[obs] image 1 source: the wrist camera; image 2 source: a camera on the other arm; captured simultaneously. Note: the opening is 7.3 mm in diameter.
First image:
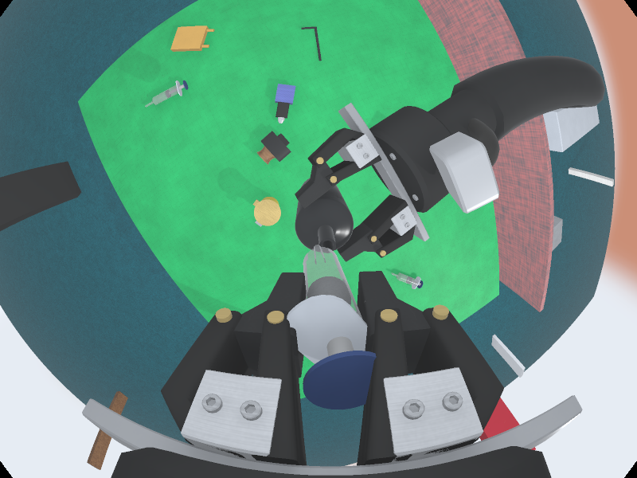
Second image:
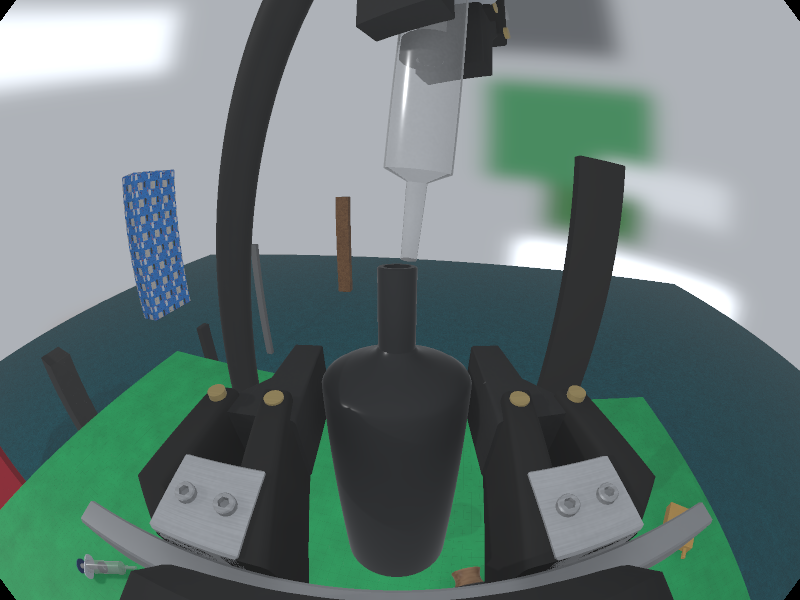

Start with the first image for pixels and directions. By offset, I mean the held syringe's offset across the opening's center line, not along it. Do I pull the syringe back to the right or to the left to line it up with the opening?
right

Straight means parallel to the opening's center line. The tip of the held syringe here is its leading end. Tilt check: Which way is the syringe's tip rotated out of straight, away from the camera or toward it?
The tip is rotated 8° away from the camera.

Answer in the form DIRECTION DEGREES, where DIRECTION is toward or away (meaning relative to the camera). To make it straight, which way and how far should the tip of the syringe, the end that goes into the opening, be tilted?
toward 8

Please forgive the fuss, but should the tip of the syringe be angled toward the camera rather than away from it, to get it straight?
Yes

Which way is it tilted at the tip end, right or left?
left

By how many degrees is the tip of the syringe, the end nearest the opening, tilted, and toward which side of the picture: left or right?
3° to the left
